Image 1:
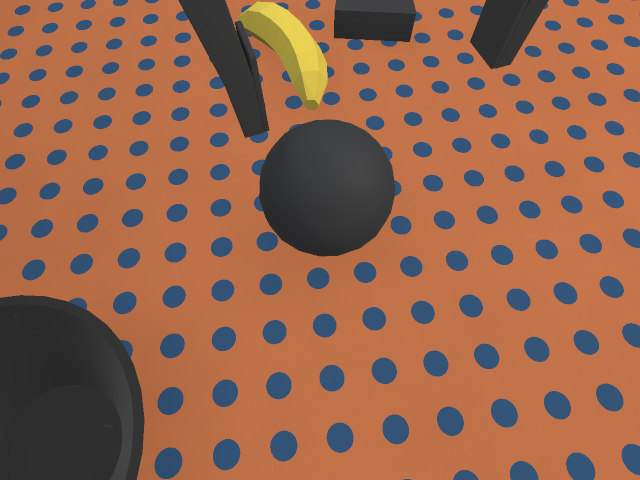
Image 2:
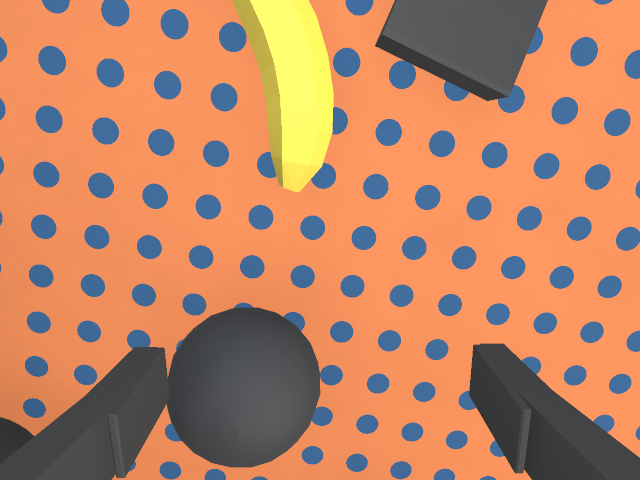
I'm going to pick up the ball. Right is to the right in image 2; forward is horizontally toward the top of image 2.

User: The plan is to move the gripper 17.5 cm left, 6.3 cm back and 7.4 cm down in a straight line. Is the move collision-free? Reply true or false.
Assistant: false
